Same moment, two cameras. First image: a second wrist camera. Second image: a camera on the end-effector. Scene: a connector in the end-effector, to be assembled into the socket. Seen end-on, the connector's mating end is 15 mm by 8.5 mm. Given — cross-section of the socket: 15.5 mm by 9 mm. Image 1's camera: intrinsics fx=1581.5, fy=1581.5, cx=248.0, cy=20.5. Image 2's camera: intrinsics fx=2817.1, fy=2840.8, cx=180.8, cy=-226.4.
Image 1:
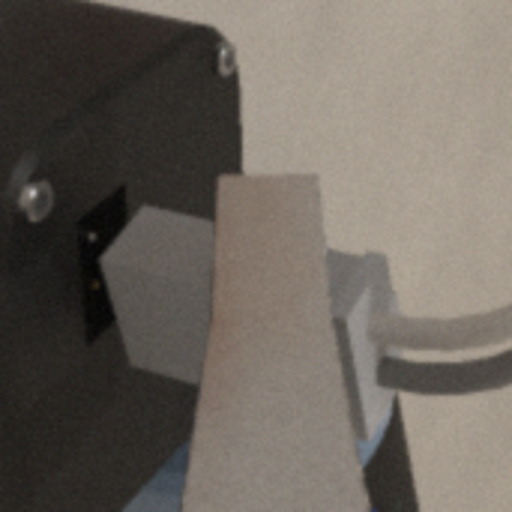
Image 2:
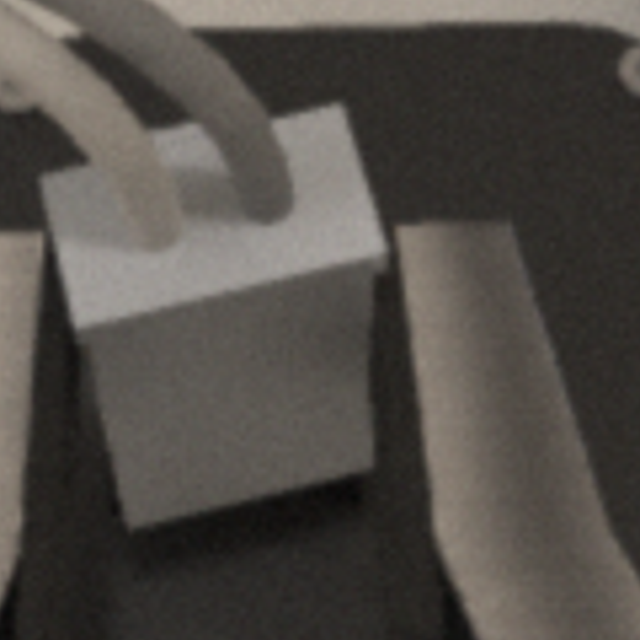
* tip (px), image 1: x=134, y=285
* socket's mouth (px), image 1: x=105, y=264
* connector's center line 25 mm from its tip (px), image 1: x=351, y=342
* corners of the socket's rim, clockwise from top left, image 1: x=76, y=221, x=125, y=182, x=133, y=304, x=86, y=347
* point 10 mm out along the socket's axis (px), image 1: x=186, y=288
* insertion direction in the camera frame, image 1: [-0.87, -0.18, 0.46]
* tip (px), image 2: x=235, y=434
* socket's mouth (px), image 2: x=233, y=440
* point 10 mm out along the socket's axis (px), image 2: x=232, y=370
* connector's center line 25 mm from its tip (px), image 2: x=214, y=238
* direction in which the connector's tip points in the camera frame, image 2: [0.06, 0.60, 0.80]
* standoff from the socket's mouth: 5 mm
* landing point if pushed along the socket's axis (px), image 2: x=235, y=467
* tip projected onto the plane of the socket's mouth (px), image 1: x=96, y=273

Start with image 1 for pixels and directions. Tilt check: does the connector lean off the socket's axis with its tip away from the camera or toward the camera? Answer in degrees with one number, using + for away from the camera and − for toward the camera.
1

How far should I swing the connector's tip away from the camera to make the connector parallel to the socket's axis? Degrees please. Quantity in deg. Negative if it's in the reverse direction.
-1

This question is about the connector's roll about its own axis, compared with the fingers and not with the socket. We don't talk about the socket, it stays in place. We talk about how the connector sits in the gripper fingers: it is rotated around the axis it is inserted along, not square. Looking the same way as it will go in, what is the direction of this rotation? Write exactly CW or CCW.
CCW

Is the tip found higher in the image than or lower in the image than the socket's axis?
lower

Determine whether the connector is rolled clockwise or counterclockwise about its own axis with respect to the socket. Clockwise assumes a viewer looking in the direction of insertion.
counterclockwise

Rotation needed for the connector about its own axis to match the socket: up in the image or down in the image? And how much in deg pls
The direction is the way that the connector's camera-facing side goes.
up, 13 degrees

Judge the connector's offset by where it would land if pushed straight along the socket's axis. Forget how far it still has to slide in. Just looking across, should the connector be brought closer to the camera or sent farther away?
farther away

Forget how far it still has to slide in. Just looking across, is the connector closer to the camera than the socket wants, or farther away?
closer
